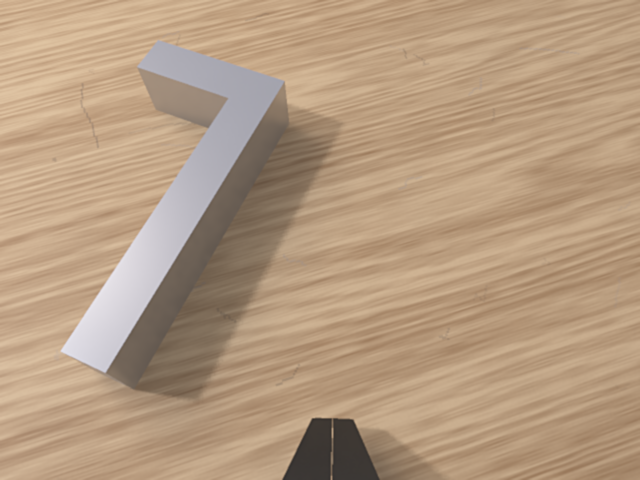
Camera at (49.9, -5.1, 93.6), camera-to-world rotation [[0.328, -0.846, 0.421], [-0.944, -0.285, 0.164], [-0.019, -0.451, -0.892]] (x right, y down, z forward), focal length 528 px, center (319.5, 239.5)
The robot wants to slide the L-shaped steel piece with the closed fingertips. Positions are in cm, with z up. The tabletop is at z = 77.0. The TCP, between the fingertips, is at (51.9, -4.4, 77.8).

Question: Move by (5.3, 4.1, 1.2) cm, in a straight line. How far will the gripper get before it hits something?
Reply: All the way

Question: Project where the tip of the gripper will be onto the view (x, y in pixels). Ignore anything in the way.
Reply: (263, 210)

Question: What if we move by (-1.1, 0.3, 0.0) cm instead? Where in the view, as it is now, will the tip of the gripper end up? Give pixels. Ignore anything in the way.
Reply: (308, 459)

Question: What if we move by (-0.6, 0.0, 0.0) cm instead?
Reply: (326, 445)
